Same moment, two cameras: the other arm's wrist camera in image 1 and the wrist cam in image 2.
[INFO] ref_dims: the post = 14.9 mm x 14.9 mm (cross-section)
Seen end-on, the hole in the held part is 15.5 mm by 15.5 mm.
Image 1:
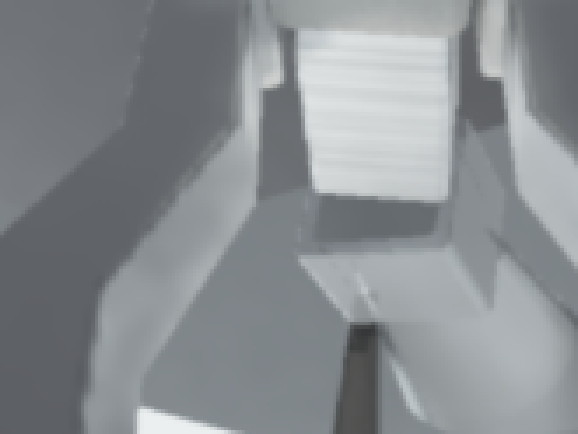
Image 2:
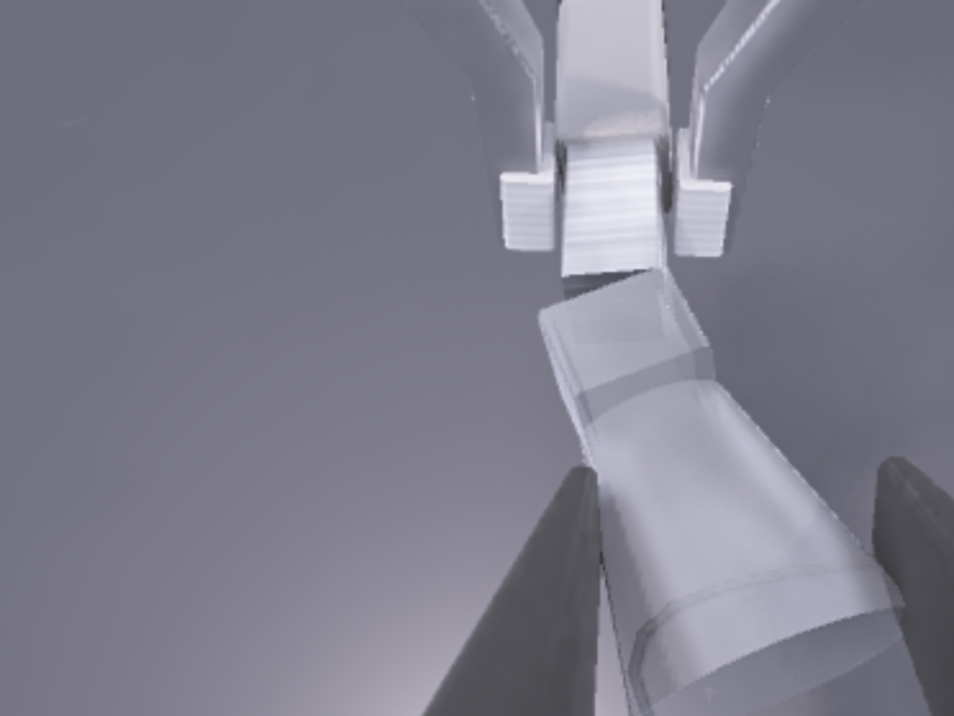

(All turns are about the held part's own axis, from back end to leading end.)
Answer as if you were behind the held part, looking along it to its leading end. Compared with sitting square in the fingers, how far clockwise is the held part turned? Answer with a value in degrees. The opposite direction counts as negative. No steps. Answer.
-6

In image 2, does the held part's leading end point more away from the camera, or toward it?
away
